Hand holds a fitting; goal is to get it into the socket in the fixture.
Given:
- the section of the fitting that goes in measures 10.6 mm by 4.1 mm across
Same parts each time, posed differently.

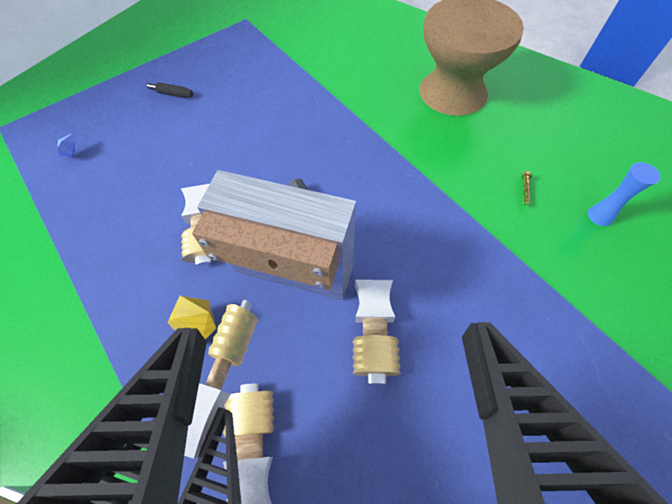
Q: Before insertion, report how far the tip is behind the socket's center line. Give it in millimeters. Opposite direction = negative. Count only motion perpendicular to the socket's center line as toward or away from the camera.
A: -11
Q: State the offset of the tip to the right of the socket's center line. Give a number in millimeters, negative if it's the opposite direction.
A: -4
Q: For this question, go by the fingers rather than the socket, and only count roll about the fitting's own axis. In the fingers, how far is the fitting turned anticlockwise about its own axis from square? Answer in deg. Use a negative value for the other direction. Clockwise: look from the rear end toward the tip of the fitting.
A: -7
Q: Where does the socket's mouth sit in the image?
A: [273, 264]
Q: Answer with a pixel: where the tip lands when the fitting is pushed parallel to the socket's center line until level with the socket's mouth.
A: [268, 254]

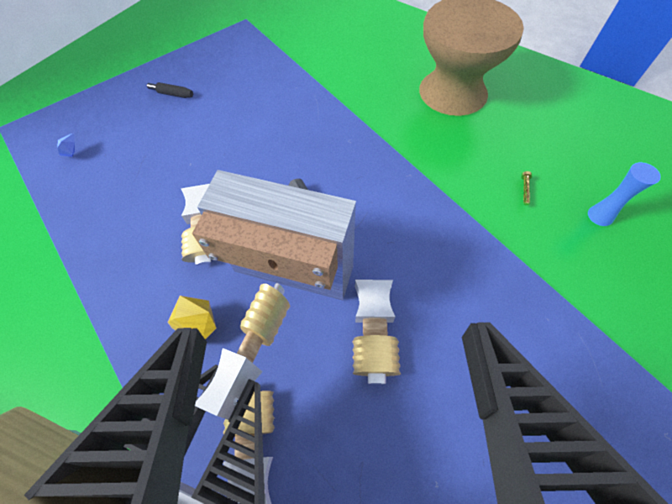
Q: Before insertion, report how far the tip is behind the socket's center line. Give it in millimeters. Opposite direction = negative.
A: -3
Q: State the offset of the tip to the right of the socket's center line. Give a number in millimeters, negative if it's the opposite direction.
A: 8
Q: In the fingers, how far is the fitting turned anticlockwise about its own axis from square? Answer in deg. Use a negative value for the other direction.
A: 10
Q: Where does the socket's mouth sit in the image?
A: [273, 264]
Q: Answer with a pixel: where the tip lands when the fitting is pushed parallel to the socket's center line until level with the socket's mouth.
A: [287, 267]

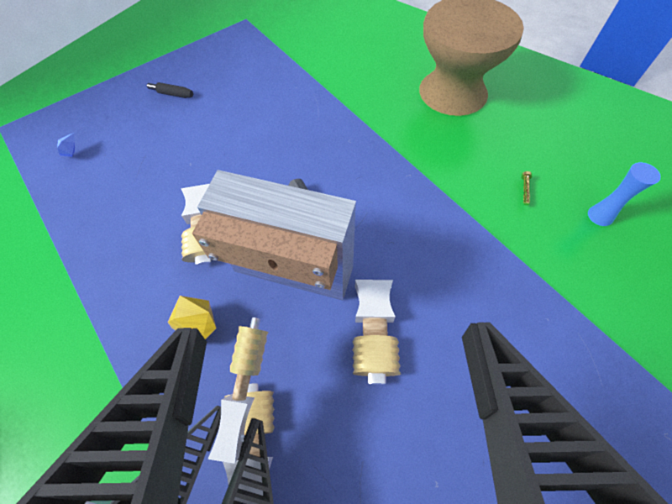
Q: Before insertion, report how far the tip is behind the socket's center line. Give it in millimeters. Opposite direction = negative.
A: 8
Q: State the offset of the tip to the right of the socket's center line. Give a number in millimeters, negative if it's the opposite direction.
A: 2
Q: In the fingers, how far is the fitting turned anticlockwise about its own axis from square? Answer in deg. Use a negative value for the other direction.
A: 14
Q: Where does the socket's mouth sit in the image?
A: [273, 264]
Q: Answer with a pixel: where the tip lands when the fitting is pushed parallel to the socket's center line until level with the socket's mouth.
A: [275, 271]

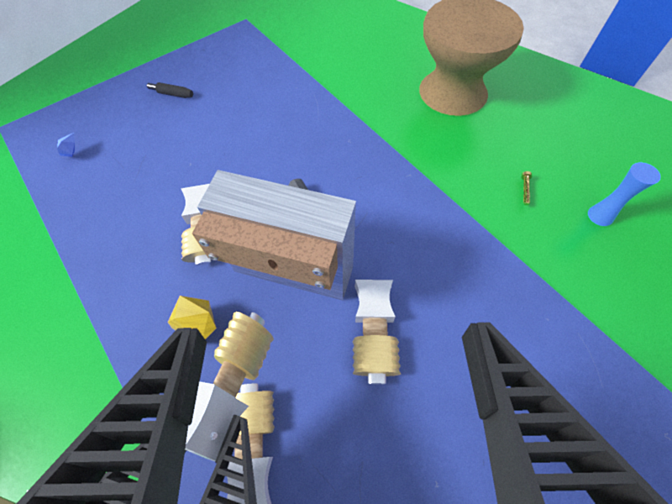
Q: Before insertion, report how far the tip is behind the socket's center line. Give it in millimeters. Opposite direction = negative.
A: 4
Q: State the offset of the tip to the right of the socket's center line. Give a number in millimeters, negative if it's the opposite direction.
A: 3
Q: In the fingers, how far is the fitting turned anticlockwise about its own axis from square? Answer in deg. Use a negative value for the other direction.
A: 29
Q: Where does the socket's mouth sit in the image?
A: [273, 264]
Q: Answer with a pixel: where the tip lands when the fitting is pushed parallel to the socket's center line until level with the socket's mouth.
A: [277, 269]

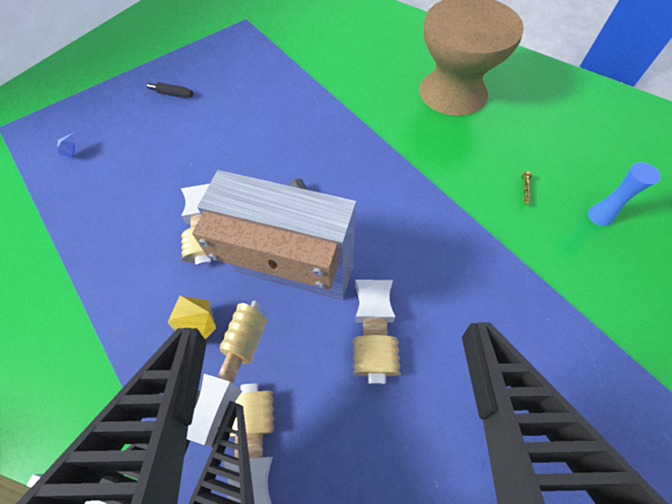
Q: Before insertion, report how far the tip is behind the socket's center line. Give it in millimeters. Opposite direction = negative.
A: 0
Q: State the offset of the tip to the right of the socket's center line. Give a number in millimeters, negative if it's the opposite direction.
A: 0
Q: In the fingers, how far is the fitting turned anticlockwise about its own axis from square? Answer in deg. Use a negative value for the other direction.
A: 0
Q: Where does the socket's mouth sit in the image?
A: [273, 264]
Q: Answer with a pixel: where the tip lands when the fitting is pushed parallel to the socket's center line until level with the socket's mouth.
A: [273, 264]

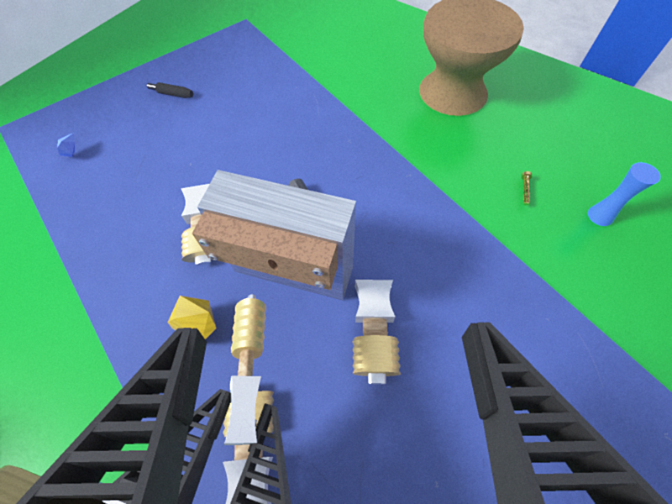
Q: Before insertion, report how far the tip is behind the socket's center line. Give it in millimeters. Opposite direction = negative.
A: -4
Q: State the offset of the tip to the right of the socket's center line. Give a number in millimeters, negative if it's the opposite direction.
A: -3
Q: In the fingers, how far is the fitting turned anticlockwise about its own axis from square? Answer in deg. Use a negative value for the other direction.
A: -16
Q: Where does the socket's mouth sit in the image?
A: [273, 264]
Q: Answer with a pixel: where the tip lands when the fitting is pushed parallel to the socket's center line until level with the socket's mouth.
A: [267, 259]

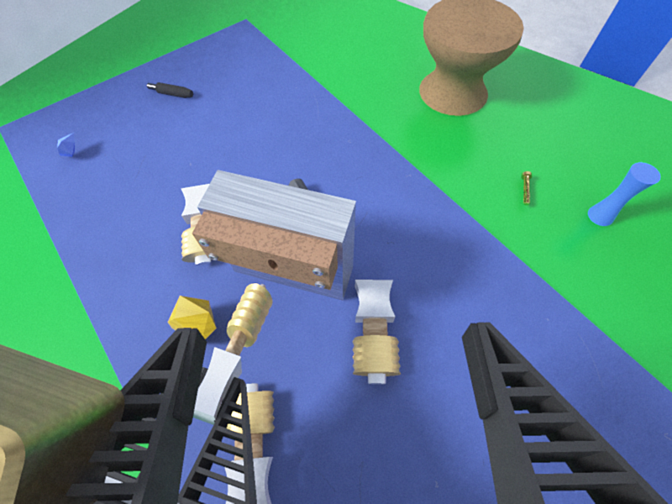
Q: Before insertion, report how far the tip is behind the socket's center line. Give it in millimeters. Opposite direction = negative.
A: 0
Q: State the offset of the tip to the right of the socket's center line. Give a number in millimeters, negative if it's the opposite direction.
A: 0
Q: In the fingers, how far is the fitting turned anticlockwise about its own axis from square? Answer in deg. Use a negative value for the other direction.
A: -10
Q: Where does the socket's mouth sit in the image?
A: [273, 264]
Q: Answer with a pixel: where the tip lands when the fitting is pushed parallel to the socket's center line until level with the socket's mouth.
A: [273, 264]
